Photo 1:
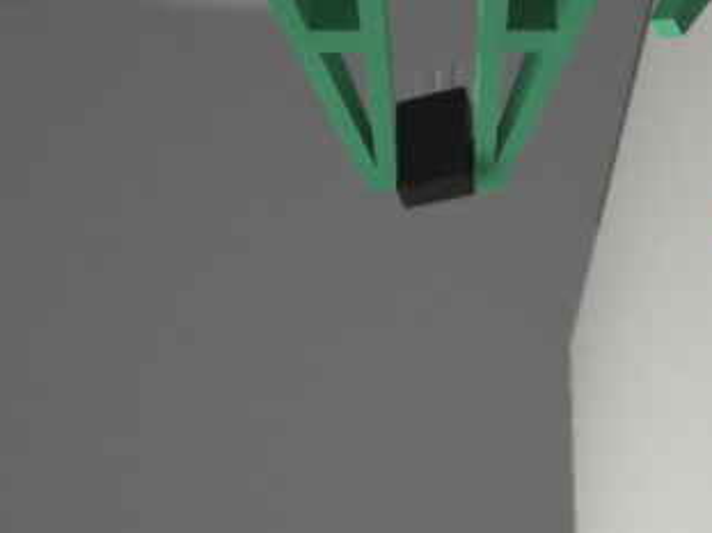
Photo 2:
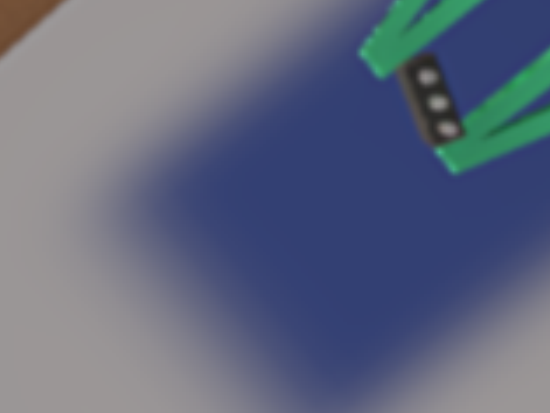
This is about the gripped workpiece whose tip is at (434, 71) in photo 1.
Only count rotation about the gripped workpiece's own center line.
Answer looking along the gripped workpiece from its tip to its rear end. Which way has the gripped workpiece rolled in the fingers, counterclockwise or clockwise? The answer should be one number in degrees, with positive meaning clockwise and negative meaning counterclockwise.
16.1
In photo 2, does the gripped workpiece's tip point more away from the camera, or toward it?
Toward
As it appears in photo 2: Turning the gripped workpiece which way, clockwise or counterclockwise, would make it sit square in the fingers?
Counterclockwise
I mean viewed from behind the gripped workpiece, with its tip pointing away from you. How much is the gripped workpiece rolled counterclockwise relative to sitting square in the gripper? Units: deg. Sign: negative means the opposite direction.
16.1
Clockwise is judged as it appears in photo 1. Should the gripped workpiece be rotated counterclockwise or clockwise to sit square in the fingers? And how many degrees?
Clockwise, 16.1°
